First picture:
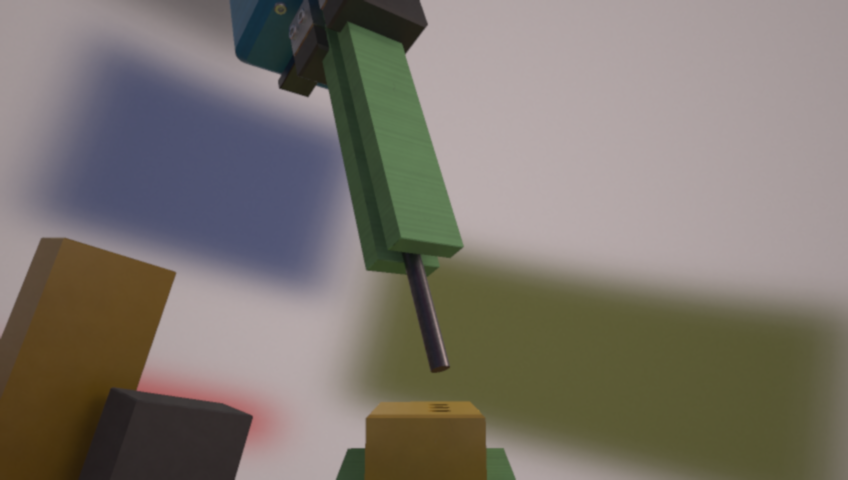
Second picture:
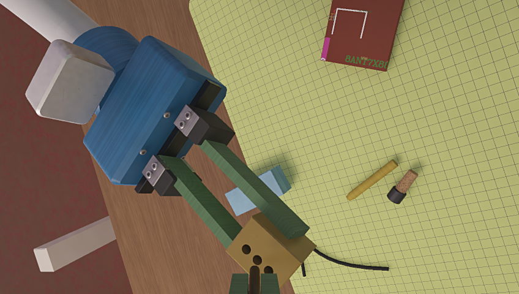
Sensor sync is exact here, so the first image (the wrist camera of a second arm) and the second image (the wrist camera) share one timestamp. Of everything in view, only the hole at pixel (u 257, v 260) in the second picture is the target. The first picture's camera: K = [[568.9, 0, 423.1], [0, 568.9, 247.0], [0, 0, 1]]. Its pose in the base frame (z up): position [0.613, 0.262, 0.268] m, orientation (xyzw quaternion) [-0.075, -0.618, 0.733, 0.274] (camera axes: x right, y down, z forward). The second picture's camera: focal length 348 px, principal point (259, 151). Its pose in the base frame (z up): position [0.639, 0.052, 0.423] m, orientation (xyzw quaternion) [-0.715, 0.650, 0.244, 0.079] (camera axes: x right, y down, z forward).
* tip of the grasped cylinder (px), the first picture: (440, 369)
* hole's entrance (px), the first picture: (438, 407)
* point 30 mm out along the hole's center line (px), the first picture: (438, 295)
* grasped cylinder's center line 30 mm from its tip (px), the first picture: (416, 273)
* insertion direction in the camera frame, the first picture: [0.00, 0.98, -0.18]
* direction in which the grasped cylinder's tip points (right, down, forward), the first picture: [0.23, 0.86, -0.46]
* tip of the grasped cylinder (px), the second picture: (254, 270)
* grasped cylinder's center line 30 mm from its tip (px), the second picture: (254, 292)
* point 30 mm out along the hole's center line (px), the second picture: (234, 277)
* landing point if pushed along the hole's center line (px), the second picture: (261, 265)
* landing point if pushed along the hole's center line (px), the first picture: (440, 406)
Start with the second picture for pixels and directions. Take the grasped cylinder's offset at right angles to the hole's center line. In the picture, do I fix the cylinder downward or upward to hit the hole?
Fix it upward in the picture.
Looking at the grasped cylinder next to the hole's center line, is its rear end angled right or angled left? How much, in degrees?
right, 22°
